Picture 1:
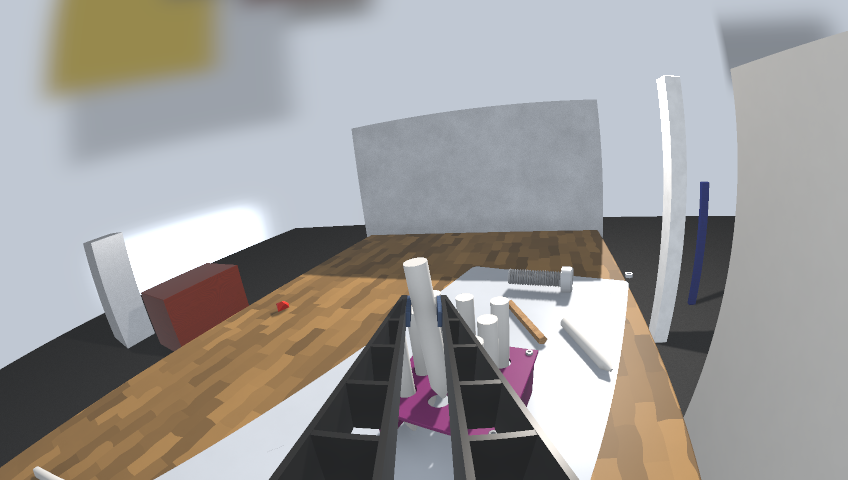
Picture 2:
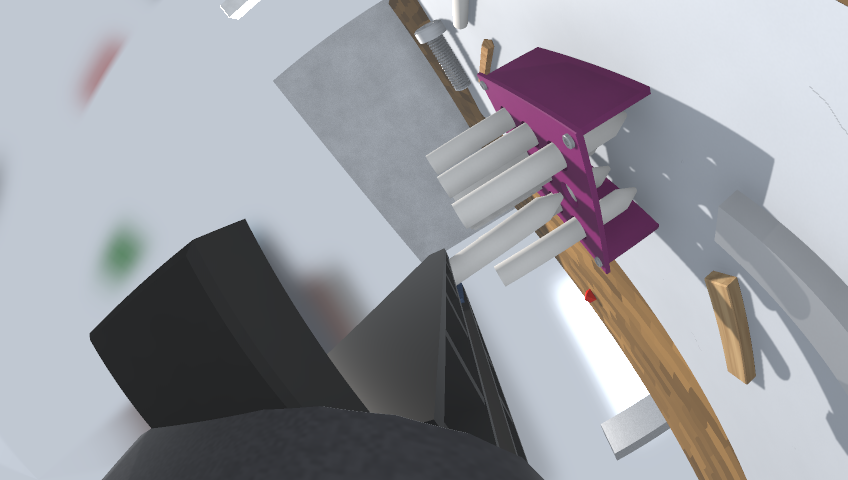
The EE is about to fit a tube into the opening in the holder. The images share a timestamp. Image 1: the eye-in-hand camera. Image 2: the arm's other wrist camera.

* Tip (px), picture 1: (443, 396)
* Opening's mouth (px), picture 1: (439, 399)
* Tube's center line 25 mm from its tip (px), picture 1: (436, 364)
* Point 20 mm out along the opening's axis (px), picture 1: (435, 373)
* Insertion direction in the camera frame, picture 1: [0.12, 0.96, 0.26]
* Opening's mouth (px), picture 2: (569, 195)
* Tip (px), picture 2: (561, 195)
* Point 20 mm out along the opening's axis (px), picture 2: (532, 218)
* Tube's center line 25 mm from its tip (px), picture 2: (516, 228)
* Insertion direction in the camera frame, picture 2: [0.83, -0.52, -0.19]
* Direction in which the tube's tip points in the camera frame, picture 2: [0.80, -0.57, -0.19]
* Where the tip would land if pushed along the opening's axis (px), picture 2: (568, 190)
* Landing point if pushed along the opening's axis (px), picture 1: (443, 401)
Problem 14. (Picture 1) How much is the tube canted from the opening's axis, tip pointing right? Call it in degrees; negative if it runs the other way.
+4
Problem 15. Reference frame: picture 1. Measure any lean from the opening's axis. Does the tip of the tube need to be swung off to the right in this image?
No.
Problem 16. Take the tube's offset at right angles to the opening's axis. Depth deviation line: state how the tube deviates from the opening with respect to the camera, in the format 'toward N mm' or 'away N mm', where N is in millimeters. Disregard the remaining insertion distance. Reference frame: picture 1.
toward 2.4 mm
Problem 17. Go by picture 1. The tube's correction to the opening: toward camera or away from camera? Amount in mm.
Away from camera, 2.4 mm.
